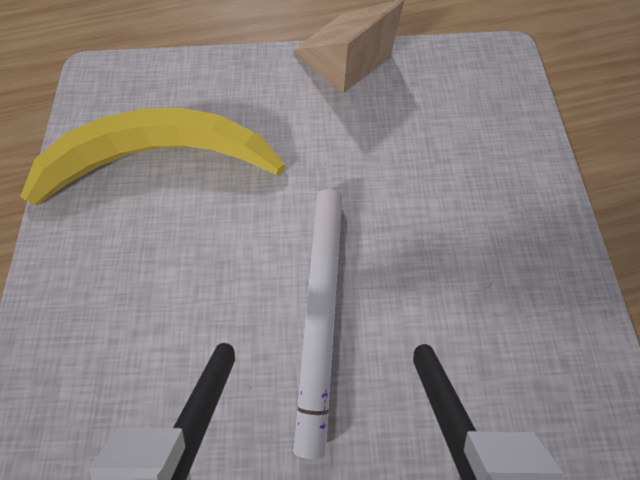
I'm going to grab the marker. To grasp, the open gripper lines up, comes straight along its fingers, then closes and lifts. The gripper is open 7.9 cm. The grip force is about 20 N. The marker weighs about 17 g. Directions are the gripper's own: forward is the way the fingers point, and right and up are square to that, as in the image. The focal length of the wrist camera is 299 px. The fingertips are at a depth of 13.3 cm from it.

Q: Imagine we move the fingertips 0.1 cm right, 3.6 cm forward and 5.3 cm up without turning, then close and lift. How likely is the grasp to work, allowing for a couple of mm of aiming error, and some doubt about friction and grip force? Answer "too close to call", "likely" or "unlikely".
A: unlikely

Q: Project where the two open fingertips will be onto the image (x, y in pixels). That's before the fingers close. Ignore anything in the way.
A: (247, 218) and (403, 218)

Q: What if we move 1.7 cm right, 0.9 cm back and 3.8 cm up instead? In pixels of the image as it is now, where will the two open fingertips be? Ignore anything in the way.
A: (264, 286) and (474, 287)

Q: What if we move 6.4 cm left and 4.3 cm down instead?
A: (114, 424) and (274, 426)

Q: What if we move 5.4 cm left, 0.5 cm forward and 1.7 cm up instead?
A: (116, 313) and (291, 313)

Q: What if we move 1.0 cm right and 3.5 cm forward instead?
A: (270, 311) and (412, 312)

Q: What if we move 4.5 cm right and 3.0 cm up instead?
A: (337, 293) and (529, 294)
